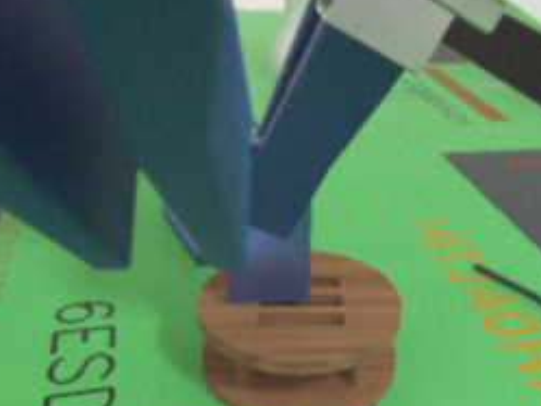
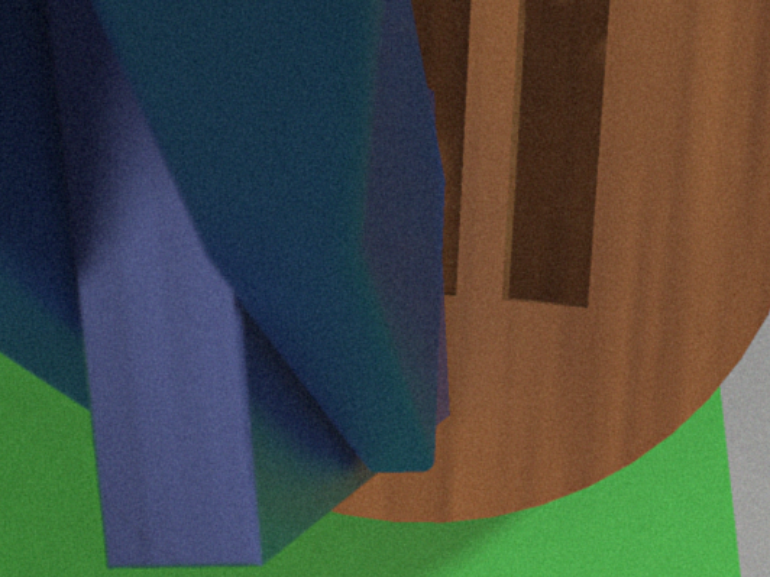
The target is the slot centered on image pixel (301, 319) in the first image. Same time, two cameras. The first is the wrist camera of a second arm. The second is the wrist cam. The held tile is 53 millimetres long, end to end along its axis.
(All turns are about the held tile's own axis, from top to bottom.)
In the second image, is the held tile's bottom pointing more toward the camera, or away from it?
away
